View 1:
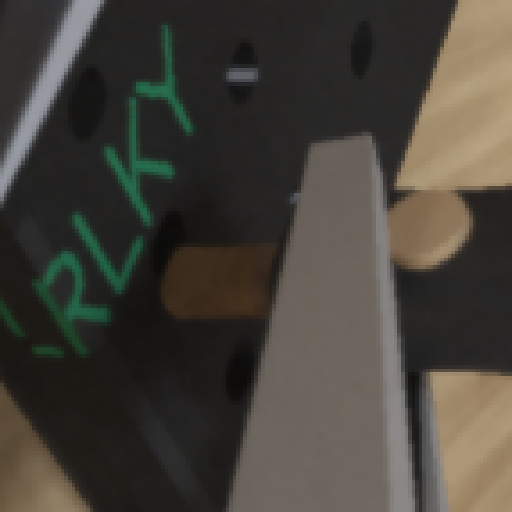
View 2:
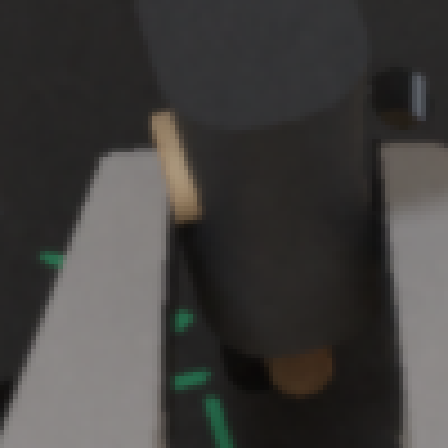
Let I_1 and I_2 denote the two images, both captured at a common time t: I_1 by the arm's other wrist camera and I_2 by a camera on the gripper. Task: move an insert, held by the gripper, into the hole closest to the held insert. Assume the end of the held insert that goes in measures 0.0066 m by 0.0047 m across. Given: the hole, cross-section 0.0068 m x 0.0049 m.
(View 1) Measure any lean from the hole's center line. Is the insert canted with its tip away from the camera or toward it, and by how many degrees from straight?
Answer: Tip away from the camera, 2°

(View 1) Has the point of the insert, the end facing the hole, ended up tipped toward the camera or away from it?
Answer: Away from it

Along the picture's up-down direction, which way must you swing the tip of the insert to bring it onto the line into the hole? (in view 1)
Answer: Upward

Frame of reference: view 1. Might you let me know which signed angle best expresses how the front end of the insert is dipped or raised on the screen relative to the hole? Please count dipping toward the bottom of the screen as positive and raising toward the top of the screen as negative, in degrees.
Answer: +2°

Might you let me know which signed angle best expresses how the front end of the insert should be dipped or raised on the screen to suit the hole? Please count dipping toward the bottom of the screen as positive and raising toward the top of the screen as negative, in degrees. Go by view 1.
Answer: -2°

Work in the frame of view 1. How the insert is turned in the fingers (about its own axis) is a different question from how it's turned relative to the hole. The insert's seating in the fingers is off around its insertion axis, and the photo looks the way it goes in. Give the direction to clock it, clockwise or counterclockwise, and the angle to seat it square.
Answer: clockwise, 13°

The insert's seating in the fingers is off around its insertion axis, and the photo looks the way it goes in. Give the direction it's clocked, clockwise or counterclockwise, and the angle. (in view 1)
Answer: counterclockwise, 13°

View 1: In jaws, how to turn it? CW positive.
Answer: +13°

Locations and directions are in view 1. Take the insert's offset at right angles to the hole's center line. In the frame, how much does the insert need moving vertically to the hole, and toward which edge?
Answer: 3.2 mm, toward the top edge

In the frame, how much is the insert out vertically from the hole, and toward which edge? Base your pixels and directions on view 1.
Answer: 3.2 mm, toward the bottom edge

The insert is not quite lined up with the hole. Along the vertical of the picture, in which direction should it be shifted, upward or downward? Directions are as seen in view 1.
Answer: Upward

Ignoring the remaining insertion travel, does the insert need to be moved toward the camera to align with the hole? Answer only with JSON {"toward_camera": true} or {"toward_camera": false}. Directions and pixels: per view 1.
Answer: {"toward_camera": true}

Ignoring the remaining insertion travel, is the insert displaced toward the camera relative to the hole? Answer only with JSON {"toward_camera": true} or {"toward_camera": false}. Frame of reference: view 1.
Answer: {"toward_camera": false}

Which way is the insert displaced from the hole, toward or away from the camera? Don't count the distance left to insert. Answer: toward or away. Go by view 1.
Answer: away
